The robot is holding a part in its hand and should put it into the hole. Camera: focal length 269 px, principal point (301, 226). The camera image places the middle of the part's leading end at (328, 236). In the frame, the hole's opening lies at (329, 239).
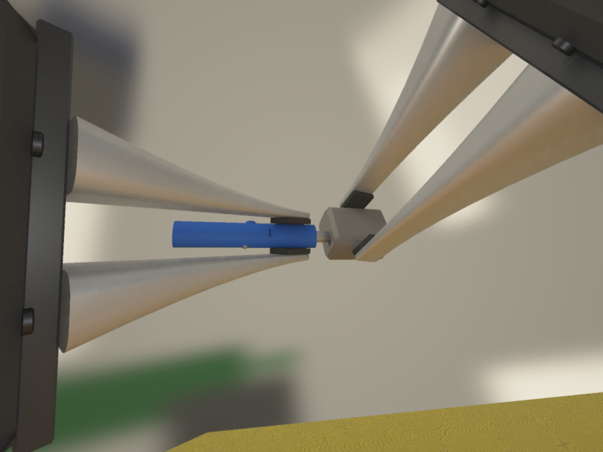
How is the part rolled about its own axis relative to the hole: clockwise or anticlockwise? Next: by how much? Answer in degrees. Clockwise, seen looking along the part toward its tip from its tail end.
Can't tell exactly from this view: somewhere between 39° clockwise and 1° anticlockwise. I'd look again from closer, or from another side.
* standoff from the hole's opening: 0.1 mm

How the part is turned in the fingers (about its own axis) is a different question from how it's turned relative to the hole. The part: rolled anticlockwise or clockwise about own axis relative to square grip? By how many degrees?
Can't tell exactly from this view: probably between 0° and 40° anticlockwise. A closer look or another angle would help.
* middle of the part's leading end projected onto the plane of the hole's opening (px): (328, 236)

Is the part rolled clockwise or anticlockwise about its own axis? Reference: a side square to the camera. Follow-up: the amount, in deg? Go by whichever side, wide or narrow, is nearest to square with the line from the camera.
Can't tell exactly from this view: probably between 6° clockwise and 34° anticlockwise. I'd look again from closer, or from another side.
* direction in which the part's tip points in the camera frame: [0.96, 0.03, 0.27]
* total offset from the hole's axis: 1.7 mm
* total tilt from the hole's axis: 0°
